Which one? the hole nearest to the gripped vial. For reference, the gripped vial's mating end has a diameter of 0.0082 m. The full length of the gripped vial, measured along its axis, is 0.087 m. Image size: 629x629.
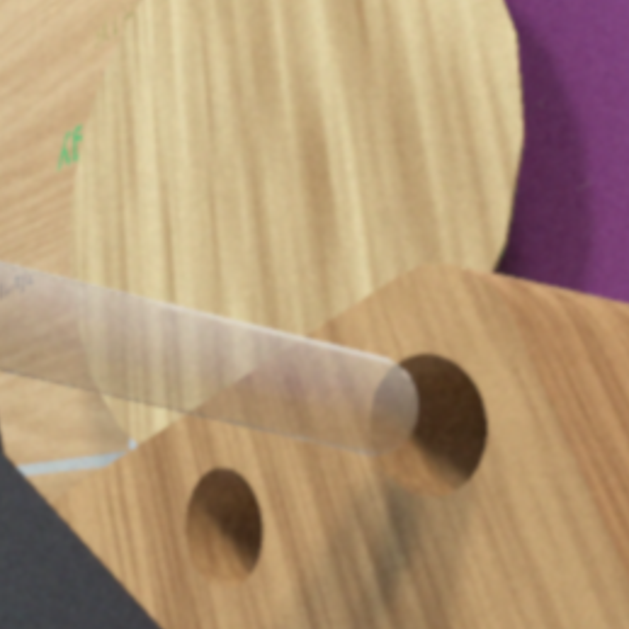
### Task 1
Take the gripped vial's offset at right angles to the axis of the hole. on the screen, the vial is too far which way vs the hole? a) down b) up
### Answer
b
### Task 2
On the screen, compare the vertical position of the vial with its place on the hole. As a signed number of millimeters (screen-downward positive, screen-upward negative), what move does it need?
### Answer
+0.7 mm
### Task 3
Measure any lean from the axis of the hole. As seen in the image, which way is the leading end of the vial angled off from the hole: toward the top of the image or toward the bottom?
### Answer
bottom
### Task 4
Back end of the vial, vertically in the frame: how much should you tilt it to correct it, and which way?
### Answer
3°, down
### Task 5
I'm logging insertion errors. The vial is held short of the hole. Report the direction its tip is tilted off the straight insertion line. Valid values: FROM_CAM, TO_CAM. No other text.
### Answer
TO_CAM
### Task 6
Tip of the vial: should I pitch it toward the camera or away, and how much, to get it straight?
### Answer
Away, 4°
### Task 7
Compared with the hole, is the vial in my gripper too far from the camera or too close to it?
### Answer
It's too close to the camera.
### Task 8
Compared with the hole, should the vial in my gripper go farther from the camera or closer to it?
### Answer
It should go farther from the camera.
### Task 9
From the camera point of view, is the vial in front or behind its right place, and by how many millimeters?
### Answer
In front, 1.4 mm
